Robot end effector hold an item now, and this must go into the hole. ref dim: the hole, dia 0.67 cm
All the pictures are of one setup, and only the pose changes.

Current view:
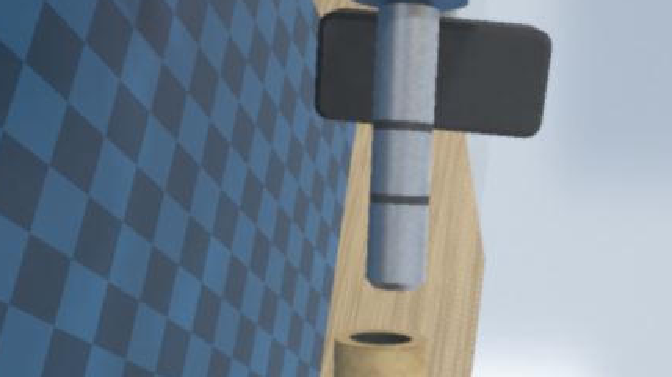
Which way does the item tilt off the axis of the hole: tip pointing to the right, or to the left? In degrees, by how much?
1 deg left

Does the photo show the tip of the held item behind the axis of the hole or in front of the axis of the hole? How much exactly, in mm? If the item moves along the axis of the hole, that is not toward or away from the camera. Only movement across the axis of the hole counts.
1 mm behind

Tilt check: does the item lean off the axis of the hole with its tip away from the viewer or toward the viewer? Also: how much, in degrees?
0 deg

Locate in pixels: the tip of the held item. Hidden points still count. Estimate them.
(394,288)

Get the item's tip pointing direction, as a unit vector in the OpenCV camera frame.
[-0.05, 1.00, 0.08]

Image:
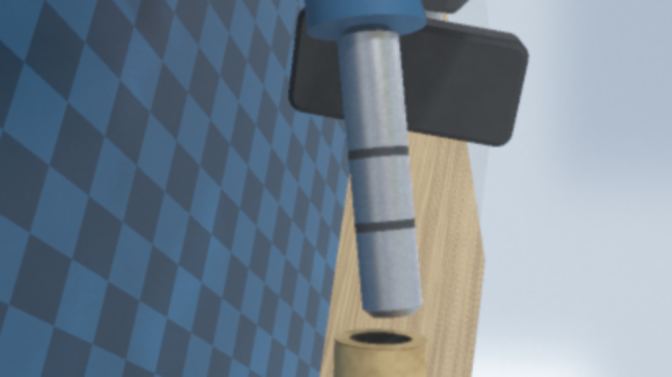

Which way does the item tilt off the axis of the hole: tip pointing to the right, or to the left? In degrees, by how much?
7 deg right

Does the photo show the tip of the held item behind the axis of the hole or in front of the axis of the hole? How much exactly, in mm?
0 mm

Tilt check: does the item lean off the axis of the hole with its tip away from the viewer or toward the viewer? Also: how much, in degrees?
3 deg toward

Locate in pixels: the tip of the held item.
(392,315)

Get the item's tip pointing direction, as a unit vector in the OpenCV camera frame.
[0.09, 0.99, 0.05]

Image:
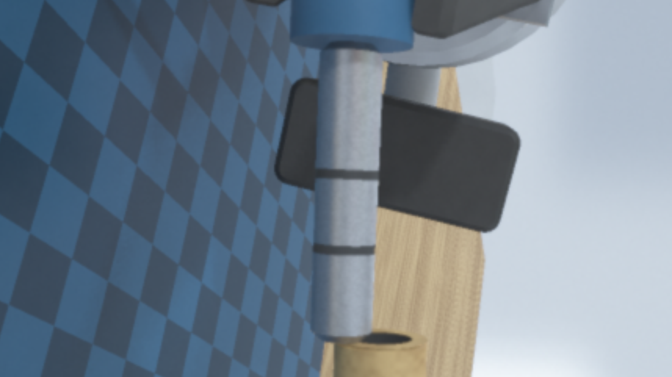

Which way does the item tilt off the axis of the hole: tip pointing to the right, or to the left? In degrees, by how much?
0 deg

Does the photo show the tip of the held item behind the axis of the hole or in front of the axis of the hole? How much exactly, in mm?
2 mm in front

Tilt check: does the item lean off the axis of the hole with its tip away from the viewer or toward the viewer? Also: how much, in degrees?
0 deg

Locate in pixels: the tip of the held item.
(340,339)

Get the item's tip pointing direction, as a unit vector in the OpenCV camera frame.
[-0.04, 1.00, 0.08]

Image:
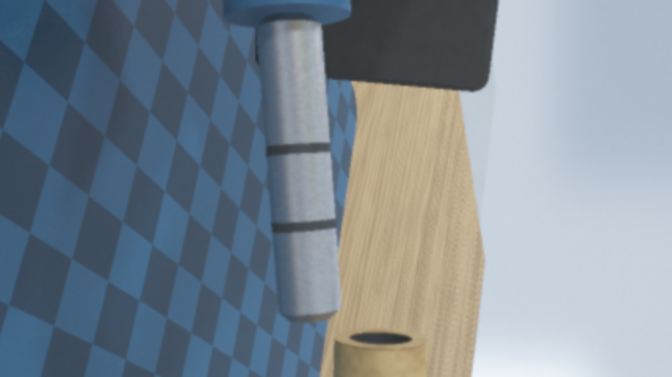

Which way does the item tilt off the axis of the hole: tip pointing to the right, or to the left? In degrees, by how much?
6 deg right

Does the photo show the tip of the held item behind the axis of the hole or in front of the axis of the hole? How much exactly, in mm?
3 mm in front

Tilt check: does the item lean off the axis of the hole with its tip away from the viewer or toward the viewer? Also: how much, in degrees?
1 deg toward

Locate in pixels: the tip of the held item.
(310,318)

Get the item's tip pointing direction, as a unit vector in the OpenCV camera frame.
[0.06, 0.99, 0.08]

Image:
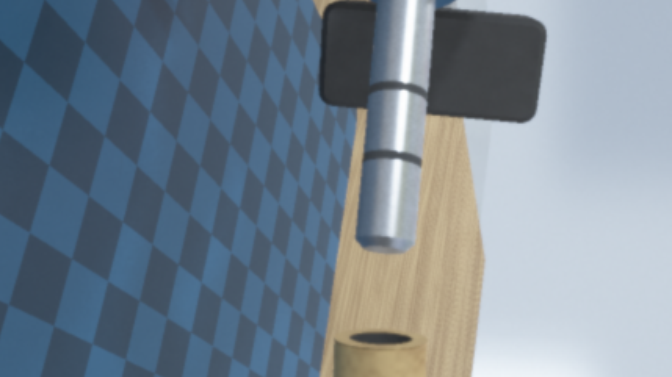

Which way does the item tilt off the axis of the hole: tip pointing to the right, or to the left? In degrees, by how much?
3 deg left

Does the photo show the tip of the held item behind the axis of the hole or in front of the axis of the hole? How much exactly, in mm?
0 mm

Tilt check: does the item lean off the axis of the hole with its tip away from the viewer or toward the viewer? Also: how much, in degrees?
15 deg toward

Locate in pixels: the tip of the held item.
(384,250)

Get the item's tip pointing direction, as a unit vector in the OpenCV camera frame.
[-0.08, 0.98, -0.18]

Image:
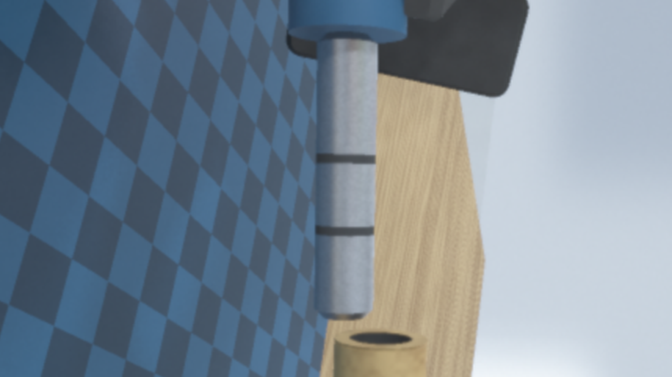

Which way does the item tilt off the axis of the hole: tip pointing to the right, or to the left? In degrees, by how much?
1 deg right

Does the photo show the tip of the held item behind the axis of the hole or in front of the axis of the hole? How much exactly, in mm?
2 mm behind

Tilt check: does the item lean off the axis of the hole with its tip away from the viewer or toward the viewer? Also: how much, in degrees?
0 deg

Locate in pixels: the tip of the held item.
(343,317)

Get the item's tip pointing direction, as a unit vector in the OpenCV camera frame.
[-0.02, 1.00, 0.09]

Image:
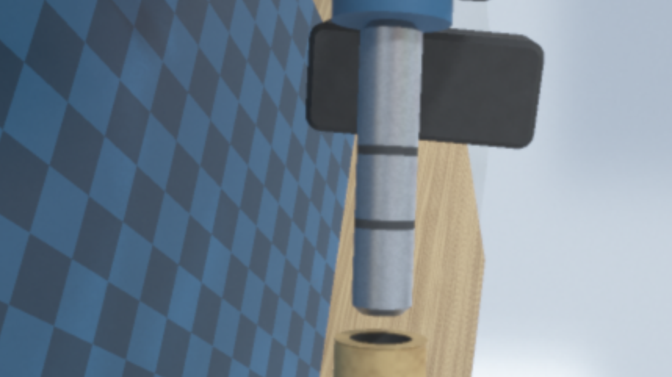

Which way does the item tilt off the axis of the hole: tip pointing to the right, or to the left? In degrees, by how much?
0 deg

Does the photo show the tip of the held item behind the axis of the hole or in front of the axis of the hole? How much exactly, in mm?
0 mm

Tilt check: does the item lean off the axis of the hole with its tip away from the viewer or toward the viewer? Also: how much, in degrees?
0 deg

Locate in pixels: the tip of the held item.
(381,313)

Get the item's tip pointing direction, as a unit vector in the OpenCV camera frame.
[-0.04, 1.00, 0.09]

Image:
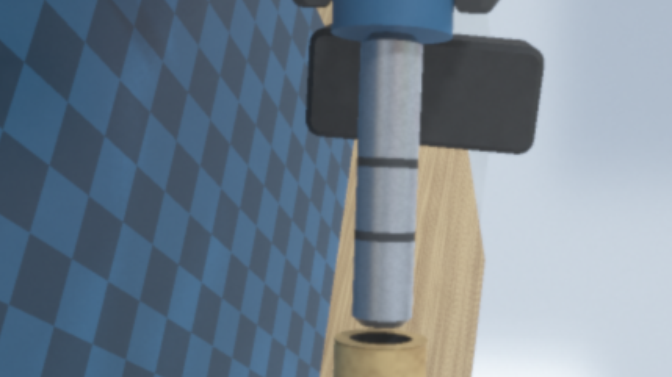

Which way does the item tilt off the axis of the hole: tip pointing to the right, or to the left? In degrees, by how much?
0 deg

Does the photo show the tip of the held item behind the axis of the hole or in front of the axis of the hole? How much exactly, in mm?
0 mm

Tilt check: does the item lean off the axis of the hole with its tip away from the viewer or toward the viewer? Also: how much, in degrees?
0 deg

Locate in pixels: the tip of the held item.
(381,324)

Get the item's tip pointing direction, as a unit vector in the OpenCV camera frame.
[-0.04, 1.00, 0.09]
